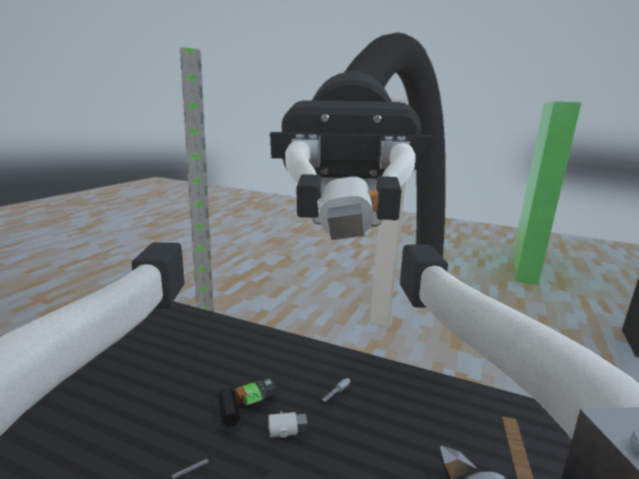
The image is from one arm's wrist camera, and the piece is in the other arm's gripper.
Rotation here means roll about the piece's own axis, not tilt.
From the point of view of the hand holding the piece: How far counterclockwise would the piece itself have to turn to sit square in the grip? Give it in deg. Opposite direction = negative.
10
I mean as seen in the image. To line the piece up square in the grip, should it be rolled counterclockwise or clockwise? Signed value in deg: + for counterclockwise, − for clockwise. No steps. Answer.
-10
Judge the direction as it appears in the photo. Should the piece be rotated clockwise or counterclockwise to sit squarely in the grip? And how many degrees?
clockwise, 10 degrees
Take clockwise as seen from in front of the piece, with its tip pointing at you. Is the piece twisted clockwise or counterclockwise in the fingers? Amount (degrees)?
counterclockwise, 10 degrees
